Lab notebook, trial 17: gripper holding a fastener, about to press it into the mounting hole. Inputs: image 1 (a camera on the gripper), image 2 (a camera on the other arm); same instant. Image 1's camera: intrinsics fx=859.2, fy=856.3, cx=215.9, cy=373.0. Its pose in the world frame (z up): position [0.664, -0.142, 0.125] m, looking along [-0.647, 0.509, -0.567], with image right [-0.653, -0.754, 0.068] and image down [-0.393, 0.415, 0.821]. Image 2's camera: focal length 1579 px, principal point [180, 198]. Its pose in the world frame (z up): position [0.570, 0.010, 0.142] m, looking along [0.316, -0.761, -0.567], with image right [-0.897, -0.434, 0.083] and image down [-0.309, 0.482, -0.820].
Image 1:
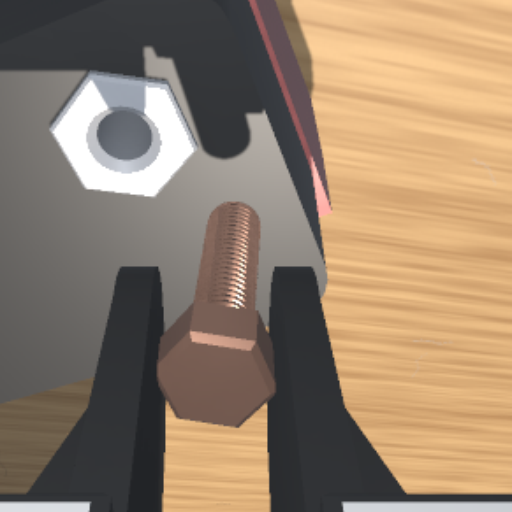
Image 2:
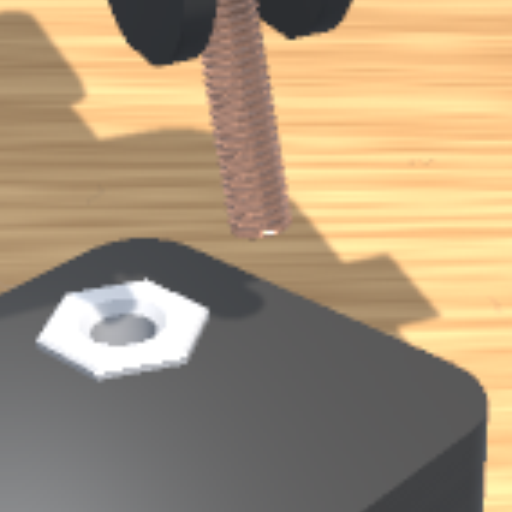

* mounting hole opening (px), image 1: [123, 141]
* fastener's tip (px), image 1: [234, 224]
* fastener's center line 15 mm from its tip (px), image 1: [225, 297]
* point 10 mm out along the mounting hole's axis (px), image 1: [116, 190]
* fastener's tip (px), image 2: [261, 226]
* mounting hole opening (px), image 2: [123, 321]
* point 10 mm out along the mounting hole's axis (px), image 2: [116, 228]
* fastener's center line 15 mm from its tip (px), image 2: [235, 71]
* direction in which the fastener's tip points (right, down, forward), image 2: [0.17, 0.92, 0.35]
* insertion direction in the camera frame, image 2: [0.05, 0.89, 0.45]
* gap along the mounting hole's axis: 9.3 mm
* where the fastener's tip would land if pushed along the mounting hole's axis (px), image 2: [263, 313]
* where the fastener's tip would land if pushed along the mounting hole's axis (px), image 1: [233, 177]
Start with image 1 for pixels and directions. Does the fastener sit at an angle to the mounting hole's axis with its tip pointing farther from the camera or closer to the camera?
farther
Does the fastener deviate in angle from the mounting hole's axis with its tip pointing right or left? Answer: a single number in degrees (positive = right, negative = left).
5
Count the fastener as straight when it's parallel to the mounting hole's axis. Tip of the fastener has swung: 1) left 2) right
2
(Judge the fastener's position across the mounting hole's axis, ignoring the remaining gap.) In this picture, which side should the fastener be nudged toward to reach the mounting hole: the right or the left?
It should be nudged toward the left.
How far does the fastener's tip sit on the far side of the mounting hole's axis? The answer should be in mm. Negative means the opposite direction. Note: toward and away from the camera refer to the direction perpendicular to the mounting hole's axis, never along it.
3.8
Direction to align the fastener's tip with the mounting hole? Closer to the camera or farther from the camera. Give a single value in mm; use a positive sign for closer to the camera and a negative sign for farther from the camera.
3.8
